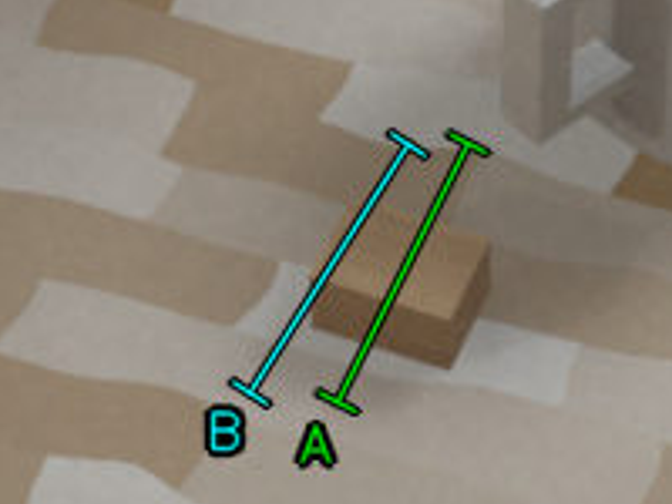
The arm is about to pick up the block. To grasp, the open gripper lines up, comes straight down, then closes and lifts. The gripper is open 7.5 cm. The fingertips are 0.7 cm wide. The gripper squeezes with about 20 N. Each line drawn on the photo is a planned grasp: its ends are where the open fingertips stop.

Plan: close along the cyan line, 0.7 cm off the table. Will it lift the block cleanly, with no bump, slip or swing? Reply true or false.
true
